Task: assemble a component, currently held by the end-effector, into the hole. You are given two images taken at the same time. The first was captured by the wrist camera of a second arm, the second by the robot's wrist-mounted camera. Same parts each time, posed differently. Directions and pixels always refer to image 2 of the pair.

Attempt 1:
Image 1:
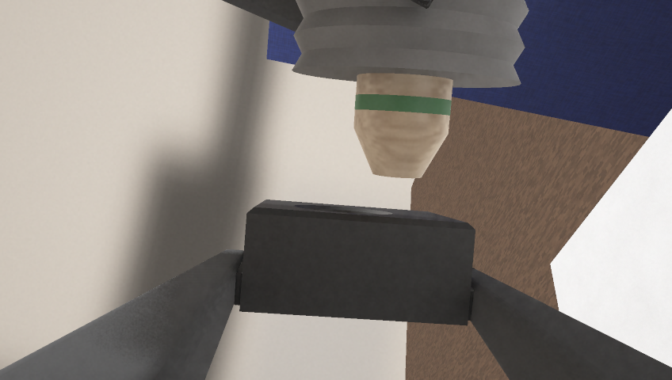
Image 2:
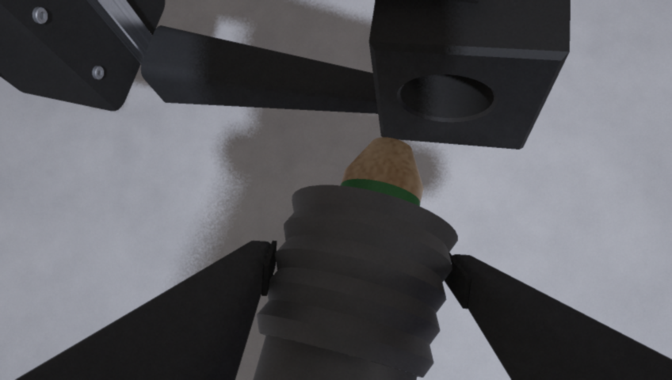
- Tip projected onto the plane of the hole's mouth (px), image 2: (396,115)

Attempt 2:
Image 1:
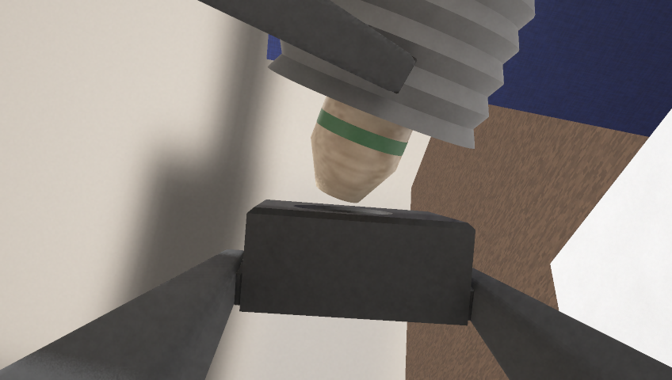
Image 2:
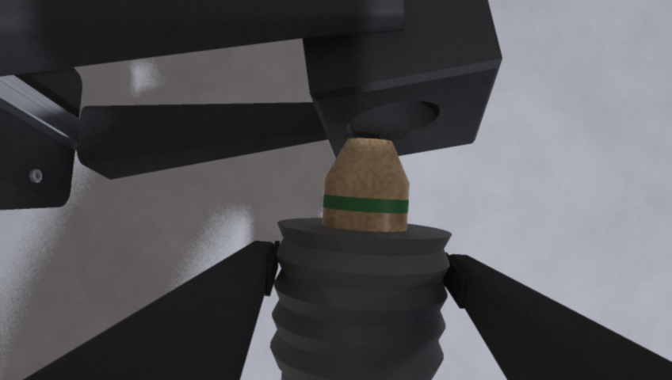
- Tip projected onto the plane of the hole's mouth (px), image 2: (367,124)
